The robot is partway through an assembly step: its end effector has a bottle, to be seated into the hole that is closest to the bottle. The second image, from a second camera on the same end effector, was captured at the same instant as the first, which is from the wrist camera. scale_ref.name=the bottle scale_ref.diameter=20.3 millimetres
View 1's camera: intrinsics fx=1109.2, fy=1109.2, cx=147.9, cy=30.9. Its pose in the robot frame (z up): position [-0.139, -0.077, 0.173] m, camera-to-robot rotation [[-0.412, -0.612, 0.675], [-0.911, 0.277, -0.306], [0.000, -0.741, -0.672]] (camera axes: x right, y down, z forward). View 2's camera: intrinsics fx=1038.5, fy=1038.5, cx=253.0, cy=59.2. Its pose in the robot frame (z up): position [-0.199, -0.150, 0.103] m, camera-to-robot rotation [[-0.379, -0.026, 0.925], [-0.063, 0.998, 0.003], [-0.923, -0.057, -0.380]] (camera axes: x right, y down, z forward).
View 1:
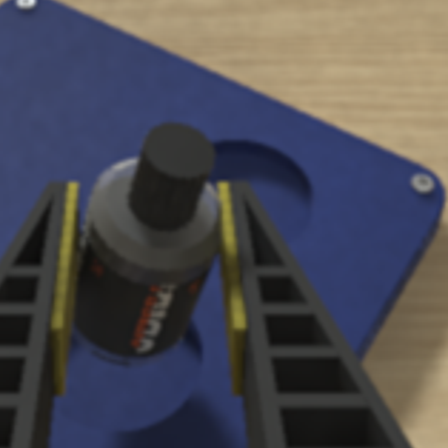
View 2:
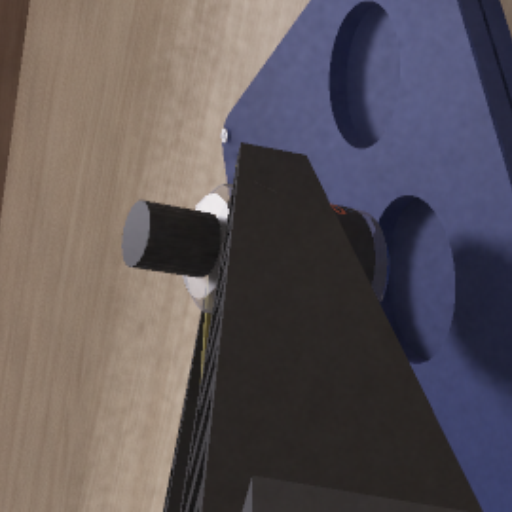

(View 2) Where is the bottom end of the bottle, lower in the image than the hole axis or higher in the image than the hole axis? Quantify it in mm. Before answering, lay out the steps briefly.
Leading end at (360, 271), hole at (409, 278)
Gap along the axis ≈ 9.6 mm
Pushed straight in, it lands at (409, 270)
Its miss has a component of 7.5 px toward the top of the picture
Scale that way ≈ 5.92 px/mm
Offset = 7.5 / 5.92 = 1.3 mm
Answer: Higher, 1.3 mm
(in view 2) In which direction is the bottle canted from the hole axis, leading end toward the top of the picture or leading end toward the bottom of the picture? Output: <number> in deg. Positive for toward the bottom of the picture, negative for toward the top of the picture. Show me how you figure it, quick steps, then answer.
Leading end at (360, 271)
30 mm back along its center line: (203, 245)
If it were straight, that would be at (192, 275)
The difference has a component of 29.9 px toward the top of the picture
At about 6.48 px/mm, that's 29.9 / 6.48 = 4.6 mm
Its rear end leans asin(4.6 / 30) = 9° that way, so its leading end points toward the bottom of the picture
Answer: 9
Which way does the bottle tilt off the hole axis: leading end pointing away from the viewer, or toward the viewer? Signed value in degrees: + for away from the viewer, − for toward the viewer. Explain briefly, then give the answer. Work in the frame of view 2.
If it were straight, the bottle would be seen about 62° from end-on
It's seen about 55° from end-on
Its rear end leans 62 - 55 = 7° toward the viewer, so its leading end points away from the viewer
Answer: 7
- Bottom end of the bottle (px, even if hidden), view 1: (123, 316)
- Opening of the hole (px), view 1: (117, 352)
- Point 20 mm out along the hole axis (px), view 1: (115, 281)
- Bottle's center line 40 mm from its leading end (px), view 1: (176, 157)
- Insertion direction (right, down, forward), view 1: [0.00, 0.74, 0.67]
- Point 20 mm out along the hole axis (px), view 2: (304, 280)
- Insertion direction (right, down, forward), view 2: [0.92, 0.06, 0.38]
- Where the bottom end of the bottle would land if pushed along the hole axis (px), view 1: (124, 348)
